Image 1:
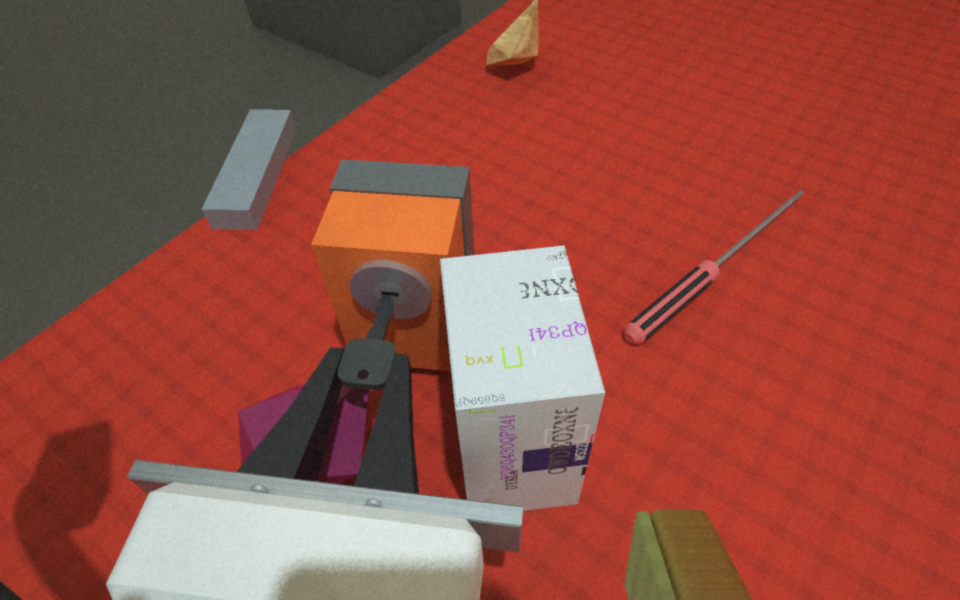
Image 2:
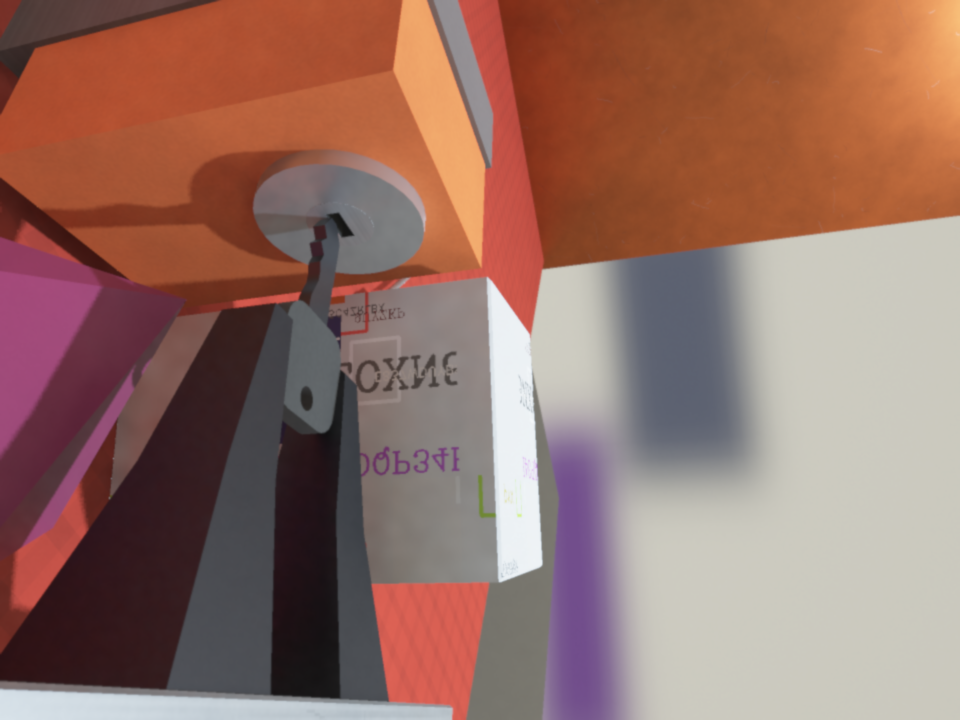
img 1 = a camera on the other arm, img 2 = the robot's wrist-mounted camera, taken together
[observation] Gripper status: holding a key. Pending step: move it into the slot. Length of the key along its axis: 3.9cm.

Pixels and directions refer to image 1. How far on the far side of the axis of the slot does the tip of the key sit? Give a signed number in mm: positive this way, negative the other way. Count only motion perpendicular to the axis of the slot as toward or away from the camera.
2.1
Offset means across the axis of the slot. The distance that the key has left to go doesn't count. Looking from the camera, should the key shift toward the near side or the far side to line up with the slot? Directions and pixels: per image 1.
Near side
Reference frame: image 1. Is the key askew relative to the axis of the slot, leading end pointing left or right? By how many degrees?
0°
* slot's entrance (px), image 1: x=390, y=294
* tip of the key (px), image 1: x=387, y=296
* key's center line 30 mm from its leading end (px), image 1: x=368, y=362
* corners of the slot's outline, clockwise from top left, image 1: x=380, y=291, x=398, y=292, x=399, y=297, x=381, y=295
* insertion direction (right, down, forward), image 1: [0.14, -0.78, 0.62]
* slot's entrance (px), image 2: x=340, y=225
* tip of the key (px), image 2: x=328, y=222
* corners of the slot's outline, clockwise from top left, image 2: x=325, y=214, x=339, y=212, x=354, y=235, x=341, y=237
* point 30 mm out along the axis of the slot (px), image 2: x=316, y=369
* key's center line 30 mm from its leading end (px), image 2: x=302, y=367
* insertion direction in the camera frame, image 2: [0.03, -0.88, 0.47]
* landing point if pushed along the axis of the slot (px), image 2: x=328, y=221
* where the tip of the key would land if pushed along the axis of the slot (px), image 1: x=387, y=296
